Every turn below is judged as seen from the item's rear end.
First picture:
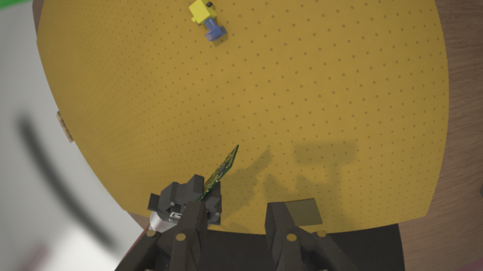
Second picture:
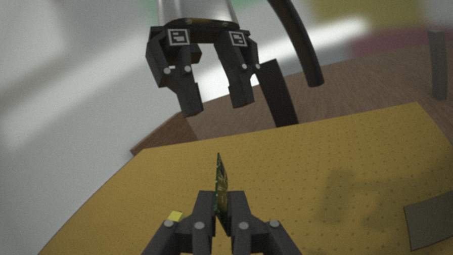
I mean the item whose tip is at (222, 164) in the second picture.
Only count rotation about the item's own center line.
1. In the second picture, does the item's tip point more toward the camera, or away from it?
away
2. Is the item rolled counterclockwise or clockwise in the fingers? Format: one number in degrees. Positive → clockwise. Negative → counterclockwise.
-17
